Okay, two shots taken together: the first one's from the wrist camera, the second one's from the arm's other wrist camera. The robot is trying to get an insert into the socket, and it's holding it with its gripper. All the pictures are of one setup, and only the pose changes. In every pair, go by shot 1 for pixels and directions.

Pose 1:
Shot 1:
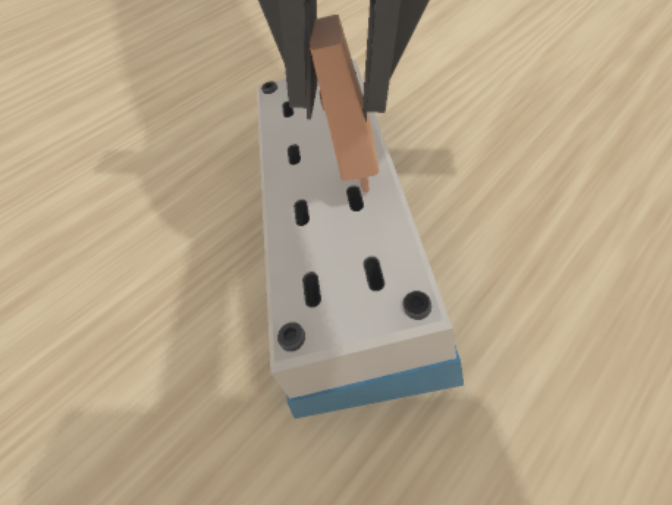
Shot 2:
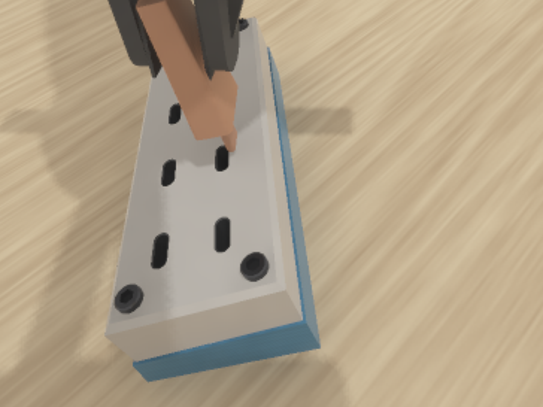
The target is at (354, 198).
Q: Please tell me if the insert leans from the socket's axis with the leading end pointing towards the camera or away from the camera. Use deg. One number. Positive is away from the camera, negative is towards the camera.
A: 0
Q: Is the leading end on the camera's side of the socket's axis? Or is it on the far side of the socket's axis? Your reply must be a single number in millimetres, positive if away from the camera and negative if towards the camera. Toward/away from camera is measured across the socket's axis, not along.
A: 2.4
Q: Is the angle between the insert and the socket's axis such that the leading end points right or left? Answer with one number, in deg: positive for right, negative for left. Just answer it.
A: 0
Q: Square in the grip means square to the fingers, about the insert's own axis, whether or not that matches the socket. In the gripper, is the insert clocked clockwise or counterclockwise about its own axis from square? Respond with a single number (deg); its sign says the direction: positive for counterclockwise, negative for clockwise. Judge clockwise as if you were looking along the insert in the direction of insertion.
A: 7
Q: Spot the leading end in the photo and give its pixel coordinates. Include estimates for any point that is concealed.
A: (365, 182)
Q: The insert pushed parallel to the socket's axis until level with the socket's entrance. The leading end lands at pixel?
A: (366, 187)

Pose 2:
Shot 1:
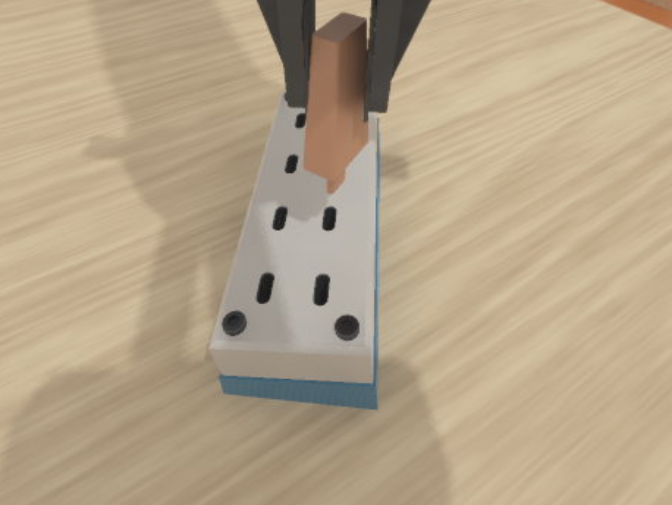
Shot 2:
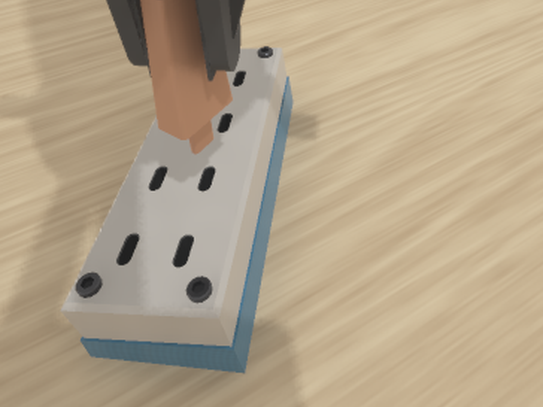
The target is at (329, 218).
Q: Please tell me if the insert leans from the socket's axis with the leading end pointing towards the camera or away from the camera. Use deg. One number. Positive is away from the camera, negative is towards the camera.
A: 1
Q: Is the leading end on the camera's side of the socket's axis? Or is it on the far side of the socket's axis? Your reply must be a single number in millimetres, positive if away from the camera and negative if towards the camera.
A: -2.9
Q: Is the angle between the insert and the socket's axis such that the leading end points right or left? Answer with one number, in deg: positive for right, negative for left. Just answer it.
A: -6
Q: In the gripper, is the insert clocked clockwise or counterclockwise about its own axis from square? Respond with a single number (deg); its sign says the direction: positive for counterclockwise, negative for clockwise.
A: -27
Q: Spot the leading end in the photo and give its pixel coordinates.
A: (335, 185)
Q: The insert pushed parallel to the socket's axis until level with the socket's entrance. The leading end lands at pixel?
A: (340, 224)

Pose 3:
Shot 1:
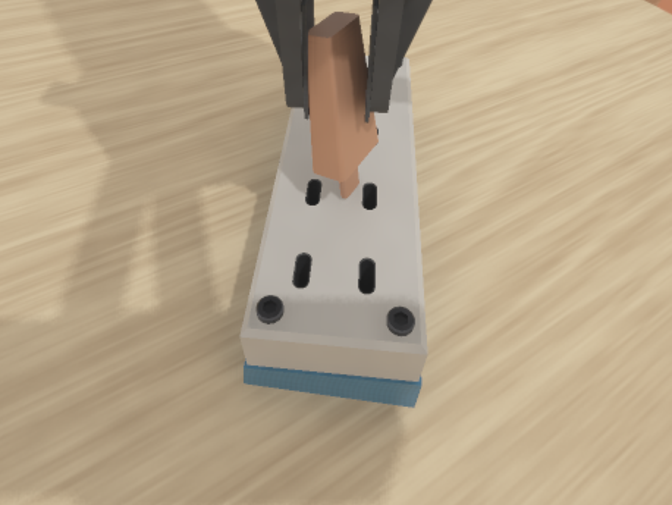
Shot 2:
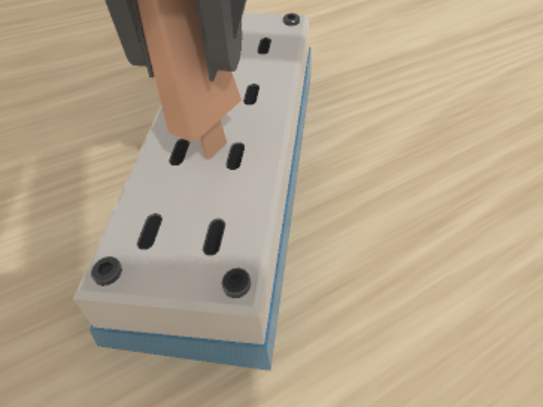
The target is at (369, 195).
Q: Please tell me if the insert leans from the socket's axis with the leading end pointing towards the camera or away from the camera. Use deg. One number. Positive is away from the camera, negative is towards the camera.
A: -6
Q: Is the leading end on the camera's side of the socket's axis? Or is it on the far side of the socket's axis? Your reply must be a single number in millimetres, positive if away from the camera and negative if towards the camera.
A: 0.7
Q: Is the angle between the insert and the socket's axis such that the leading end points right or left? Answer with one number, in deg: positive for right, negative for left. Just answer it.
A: 7
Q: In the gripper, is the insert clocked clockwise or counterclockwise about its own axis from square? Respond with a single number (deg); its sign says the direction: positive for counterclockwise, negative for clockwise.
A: -27
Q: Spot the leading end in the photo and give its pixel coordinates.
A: (350, 189)
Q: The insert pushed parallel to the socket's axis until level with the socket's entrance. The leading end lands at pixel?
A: (350, 192)

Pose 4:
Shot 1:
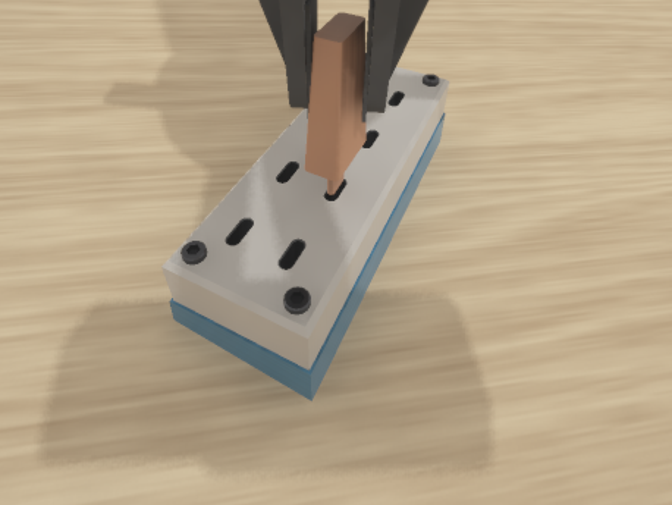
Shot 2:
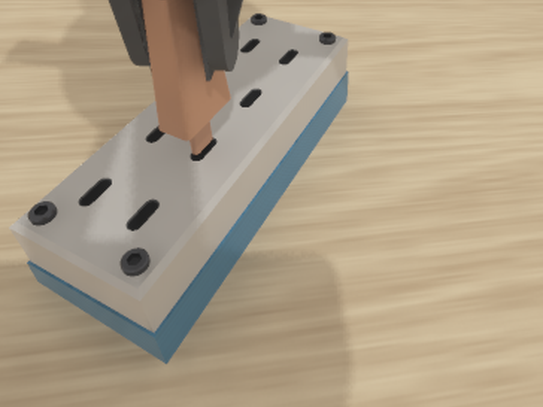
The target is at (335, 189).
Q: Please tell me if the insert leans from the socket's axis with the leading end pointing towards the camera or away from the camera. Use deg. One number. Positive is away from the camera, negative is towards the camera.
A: 0
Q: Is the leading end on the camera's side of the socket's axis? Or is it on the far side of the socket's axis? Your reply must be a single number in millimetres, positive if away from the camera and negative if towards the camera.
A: -0.2
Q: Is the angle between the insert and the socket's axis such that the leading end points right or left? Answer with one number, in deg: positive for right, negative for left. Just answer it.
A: 0
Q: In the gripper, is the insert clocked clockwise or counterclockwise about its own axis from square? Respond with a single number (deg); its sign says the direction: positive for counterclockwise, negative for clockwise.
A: -21
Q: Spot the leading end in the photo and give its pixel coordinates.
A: (335, 185)
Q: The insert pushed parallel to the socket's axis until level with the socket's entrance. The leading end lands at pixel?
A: (335, 189)

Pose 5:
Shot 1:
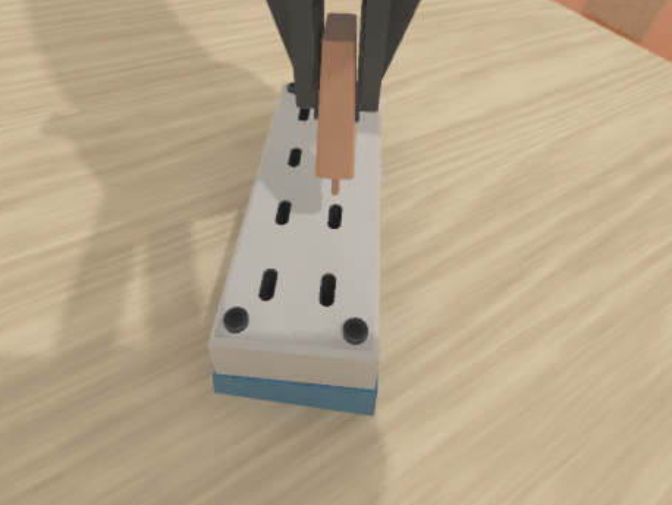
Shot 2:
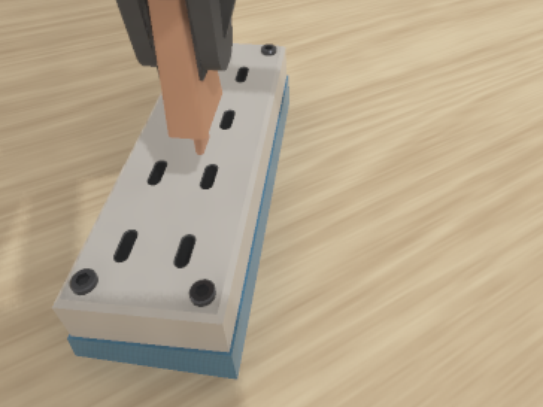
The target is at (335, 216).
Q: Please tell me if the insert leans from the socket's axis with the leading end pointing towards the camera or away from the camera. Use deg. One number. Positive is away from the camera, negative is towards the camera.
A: 0
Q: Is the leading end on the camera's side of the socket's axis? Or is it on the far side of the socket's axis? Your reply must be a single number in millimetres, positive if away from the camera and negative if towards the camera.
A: 0.0
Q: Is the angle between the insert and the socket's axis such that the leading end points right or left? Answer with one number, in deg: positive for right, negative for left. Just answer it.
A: 0
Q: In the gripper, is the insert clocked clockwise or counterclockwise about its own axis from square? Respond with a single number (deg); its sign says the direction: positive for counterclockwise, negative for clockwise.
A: 0
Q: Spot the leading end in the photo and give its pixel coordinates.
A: (335, 185)
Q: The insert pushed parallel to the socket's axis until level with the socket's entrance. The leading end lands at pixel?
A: (335, 216)

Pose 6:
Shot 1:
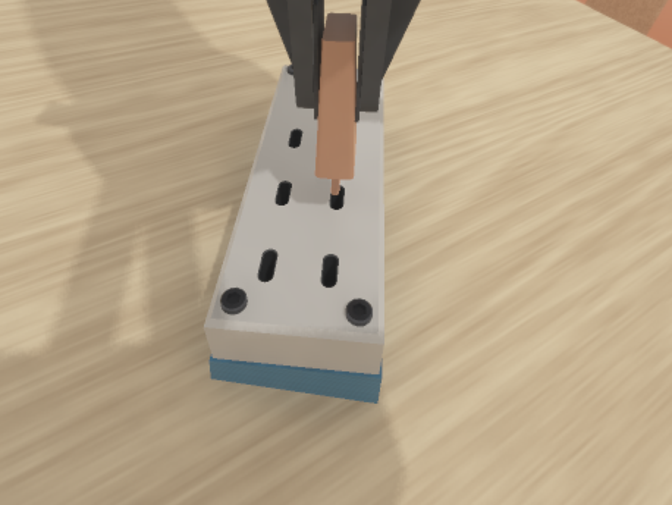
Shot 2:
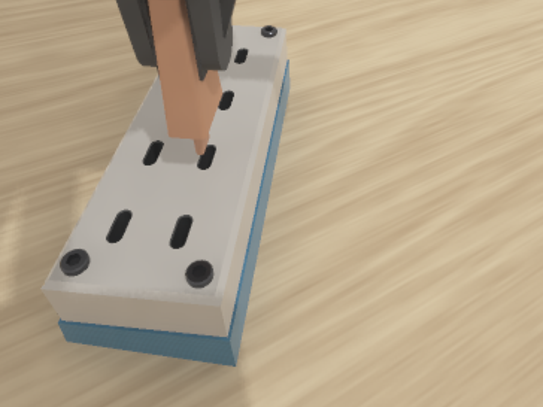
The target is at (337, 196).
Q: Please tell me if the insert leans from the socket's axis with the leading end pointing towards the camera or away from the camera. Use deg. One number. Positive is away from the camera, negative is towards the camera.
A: 0
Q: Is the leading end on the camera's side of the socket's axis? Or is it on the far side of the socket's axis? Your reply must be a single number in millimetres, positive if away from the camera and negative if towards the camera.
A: 0.0
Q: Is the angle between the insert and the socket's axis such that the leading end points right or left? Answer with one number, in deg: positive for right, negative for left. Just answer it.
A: 0
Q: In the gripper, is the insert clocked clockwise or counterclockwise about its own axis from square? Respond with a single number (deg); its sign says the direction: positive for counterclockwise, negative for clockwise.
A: 0
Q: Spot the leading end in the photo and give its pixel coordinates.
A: (335, 185)
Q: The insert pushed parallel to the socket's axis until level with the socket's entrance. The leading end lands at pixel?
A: (335, 196)
